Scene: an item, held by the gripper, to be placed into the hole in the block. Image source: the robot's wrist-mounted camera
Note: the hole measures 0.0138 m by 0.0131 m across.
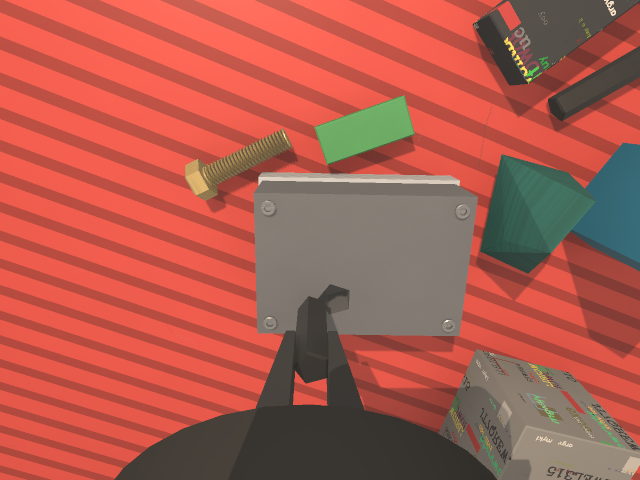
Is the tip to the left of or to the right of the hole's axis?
left

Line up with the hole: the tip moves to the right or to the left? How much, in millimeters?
9.1 mm right

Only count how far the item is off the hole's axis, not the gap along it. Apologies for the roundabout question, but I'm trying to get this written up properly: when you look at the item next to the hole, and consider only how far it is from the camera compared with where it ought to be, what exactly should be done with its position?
Move it closer to the camera

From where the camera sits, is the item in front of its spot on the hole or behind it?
behind

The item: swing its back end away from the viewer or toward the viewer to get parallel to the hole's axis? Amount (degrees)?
1 degree away

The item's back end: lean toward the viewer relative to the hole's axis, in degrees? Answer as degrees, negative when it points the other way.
1

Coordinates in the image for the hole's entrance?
(335, 299)

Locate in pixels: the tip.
(313, 308)

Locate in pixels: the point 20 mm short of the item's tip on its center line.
(312, 332)

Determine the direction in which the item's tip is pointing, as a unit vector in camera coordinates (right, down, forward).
[-0.01, -0.28, 0.96]

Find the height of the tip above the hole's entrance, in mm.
2.2

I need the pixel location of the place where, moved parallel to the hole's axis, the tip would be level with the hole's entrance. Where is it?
(313, 306)

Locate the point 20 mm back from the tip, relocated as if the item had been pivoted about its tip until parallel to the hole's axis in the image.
(312, 333)

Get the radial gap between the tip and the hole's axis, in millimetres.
9.4
